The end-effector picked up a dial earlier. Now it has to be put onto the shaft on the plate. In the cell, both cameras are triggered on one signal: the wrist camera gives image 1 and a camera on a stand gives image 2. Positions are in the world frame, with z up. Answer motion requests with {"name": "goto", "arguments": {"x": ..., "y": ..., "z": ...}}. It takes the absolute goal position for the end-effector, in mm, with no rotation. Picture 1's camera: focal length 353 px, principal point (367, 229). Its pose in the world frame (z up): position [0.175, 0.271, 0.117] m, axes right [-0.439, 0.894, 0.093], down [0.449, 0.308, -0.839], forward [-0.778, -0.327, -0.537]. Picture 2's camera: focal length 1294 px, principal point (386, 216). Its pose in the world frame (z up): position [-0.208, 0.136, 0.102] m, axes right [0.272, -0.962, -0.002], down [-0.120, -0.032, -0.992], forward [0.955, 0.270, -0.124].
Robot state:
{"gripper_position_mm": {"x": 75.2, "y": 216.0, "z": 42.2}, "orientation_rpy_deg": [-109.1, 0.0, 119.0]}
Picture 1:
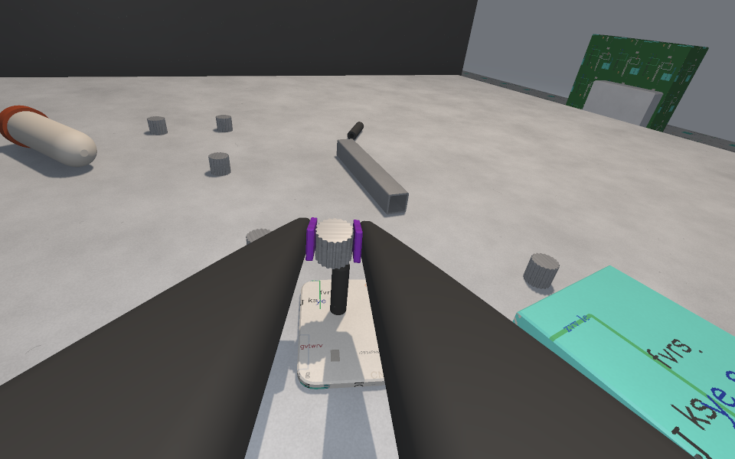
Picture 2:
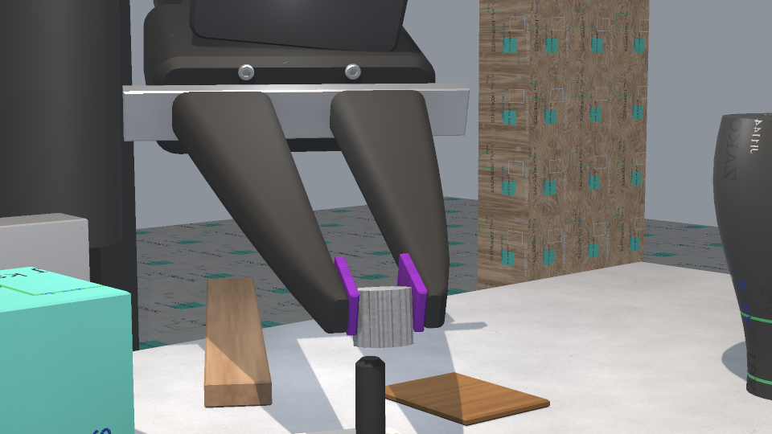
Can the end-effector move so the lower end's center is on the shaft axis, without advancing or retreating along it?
{"name": "goto", "arguments": {"x": 73.7, "y": 218.8, "z": 42.2}}
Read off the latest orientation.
[-109.1, 0.0, 119.0]
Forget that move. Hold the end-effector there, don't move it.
{"name": "goto", "arguments": {"x": 75.2, "y": 216.0, "z": 42.2}}
